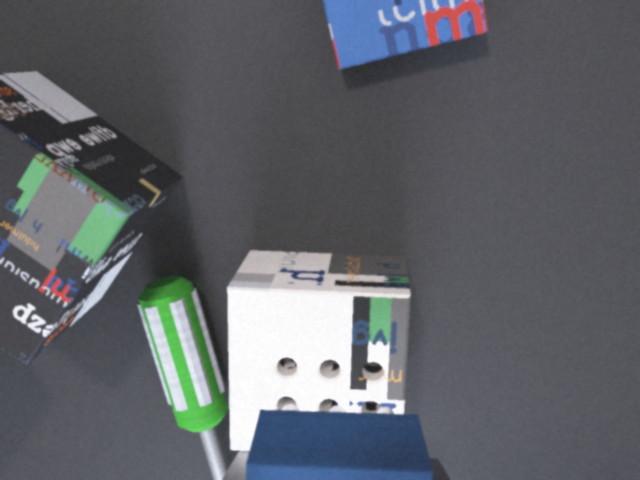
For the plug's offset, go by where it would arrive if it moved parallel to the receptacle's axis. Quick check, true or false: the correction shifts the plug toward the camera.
True

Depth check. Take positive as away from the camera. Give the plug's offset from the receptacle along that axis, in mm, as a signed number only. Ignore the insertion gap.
+3

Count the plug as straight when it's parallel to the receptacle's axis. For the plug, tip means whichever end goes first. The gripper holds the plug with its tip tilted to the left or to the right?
The tip is tilted to the left.

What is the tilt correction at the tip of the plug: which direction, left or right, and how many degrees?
Right, 2.5°

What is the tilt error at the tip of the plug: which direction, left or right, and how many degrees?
Left, 2.5°

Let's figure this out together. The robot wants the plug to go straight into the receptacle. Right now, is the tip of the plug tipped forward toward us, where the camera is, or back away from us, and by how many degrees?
Back away from us, 4.7 degrees.

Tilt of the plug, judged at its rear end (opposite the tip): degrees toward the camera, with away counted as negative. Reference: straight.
4.7°

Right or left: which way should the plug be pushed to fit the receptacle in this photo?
It should be pushed to the left.

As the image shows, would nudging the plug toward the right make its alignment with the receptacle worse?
Yes
